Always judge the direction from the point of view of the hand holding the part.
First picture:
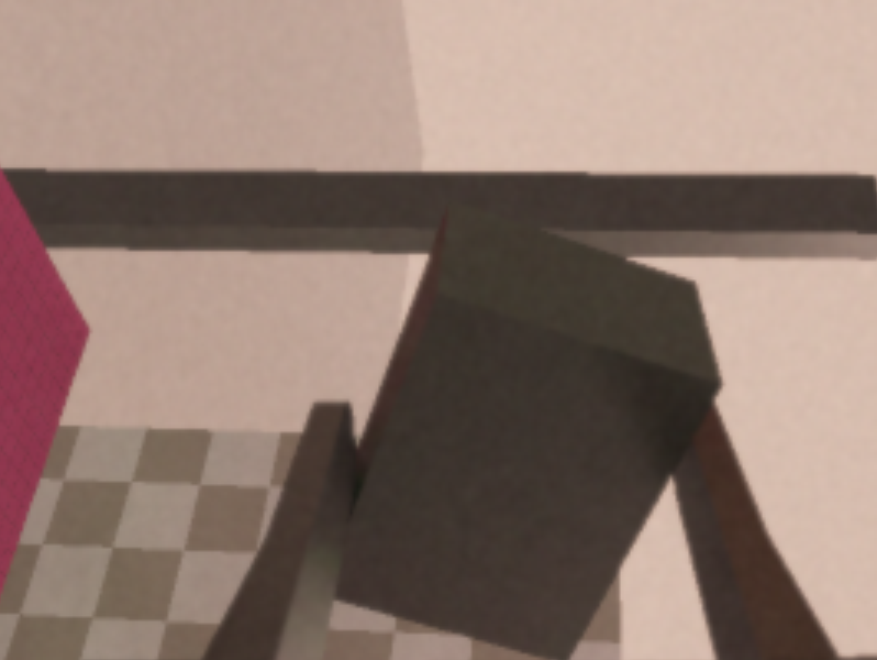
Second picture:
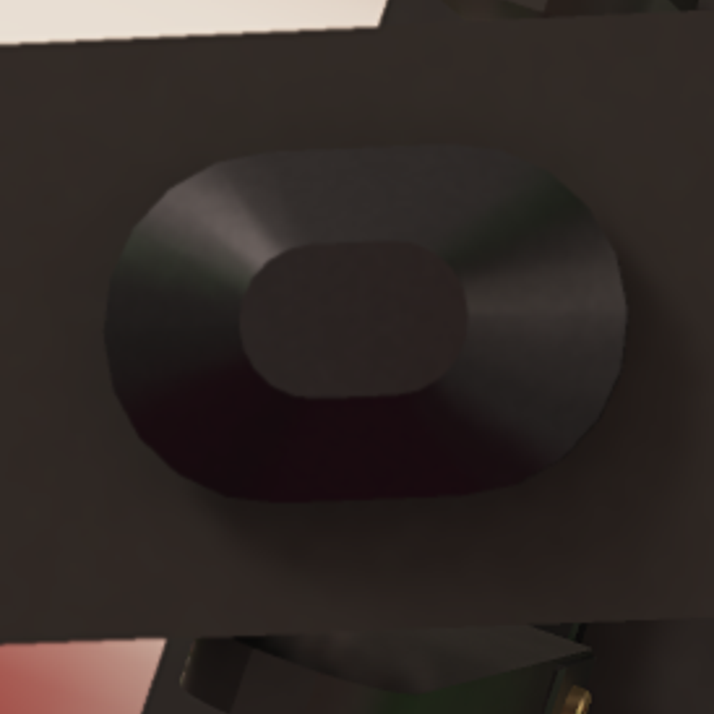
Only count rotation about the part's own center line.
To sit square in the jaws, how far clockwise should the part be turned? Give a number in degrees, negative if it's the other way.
-21.1
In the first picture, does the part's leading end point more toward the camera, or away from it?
away
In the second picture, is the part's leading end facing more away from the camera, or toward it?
toward
